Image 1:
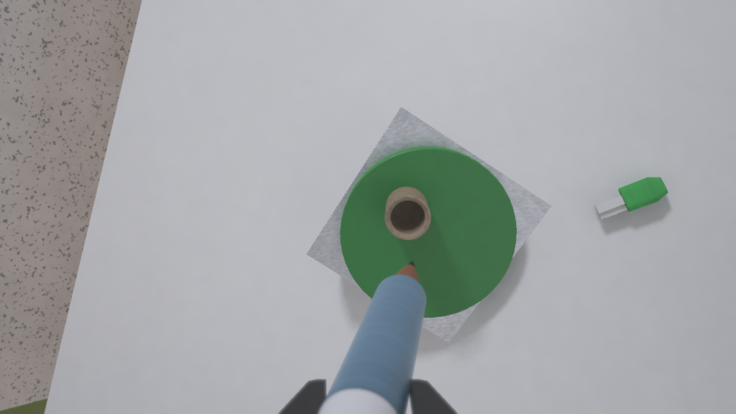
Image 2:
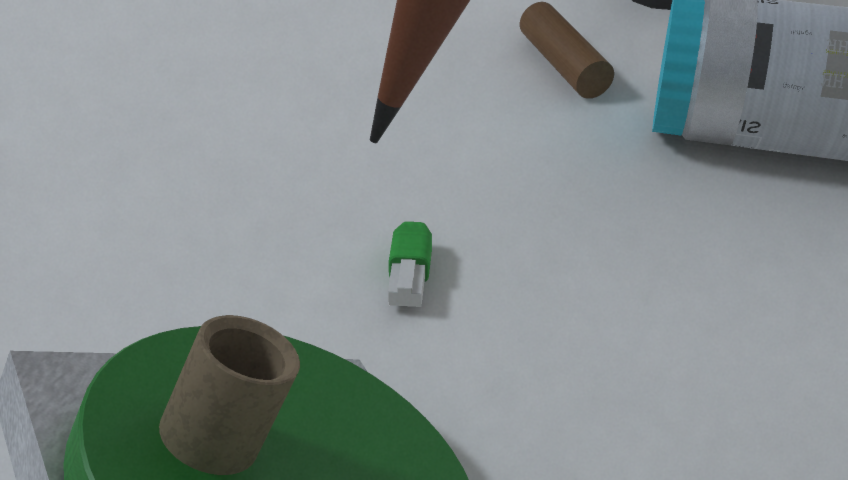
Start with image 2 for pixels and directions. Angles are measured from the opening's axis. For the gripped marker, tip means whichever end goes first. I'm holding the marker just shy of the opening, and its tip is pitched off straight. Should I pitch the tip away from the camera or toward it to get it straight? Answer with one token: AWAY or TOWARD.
TOWARD

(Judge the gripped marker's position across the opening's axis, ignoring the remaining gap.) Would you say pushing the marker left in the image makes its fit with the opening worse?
No

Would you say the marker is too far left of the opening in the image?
No

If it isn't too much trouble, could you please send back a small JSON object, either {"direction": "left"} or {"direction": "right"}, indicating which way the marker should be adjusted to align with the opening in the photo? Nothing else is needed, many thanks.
{"direction": "left"}

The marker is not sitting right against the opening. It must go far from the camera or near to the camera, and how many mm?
Far from the camera, by 2.0 mm.

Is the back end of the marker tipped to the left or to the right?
left

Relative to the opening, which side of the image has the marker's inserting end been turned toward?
Right
